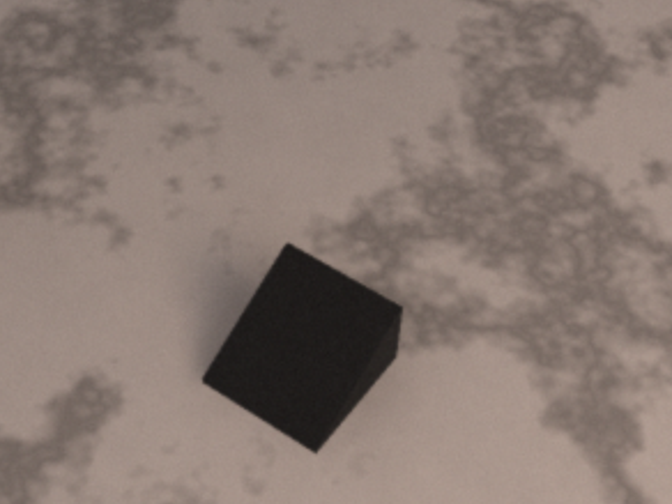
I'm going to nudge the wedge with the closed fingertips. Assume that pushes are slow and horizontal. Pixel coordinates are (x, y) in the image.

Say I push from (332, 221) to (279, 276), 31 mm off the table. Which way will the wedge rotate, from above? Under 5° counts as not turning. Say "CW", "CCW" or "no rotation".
CCW
